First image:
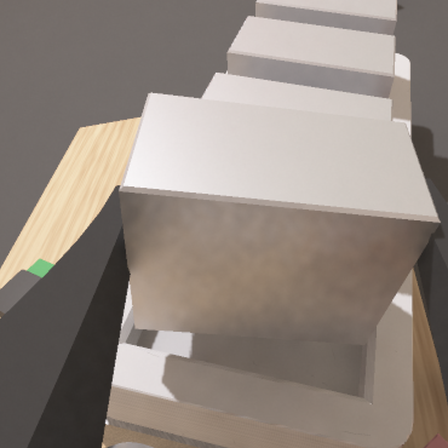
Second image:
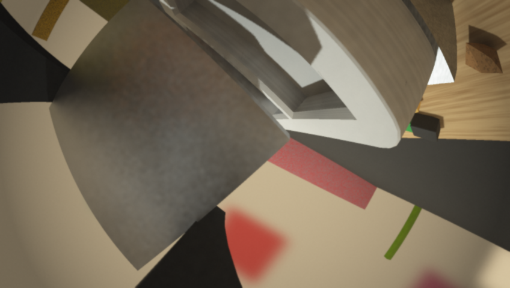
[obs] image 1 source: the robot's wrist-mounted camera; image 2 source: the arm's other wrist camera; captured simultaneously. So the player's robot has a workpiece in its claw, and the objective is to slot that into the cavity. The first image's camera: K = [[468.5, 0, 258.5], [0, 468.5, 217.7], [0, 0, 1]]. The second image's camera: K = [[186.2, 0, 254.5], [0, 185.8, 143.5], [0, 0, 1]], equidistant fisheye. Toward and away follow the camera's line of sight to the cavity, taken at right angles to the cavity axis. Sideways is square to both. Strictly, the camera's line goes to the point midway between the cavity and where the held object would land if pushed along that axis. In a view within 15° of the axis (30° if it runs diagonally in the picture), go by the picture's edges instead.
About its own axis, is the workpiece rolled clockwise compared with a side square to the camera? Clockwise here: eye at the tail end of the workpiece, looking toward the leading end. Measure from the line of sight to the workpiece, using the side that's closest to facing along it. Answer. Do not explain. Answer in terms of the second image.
No
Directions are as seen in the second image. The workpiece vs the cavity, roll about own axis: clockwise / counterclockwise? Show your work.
Across its leading end, its midline runs from (162, 19) to (279, 138)
Matched to the cavity, that would run from (156, 10) to (275, 137)
So it's rolled about 12° counterclockwise
Answer: Counterclockwise
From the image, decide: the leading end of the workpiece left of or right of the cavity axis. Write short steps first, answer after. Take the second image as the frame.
Leading end at (209, 64), cavity at (231, 40)
Gap along the axis ≈ 10.2 mm
Pushed straight in, it lands at (234, 41)
Its miss has a component of 3.0 px right
Scale that way ≈ 3.24 px/mm
Offset = 3.0 / 3.24 = 0.9 mm
Answer: Right
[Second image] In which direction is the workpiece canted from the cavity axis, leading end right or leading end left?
Right
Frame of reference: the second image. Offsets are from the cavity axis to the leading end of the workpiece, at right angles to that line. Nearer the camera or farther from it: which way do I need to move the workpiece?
Farther from it.
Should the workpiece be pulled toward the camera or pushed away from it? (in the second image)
pushed
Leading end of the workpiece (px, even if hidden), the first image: (253, 287)
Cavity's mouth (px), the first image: (256, 306)
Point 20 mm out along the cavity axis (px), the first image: (259, 264)
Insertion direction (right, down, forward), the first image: [-0.04, 0.69, 0.72]
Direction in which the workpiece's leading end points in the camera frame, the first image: [-0.13, 0.68, 0.73]
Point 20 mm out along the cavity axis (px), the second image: (183, 87)
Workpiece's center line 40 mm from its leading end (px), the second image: (121, 157)
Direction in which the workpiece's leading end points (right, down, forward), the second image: [0.74, -0.68, 0.01]
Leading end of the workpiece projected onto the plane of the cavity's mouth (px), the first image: (252, 308)
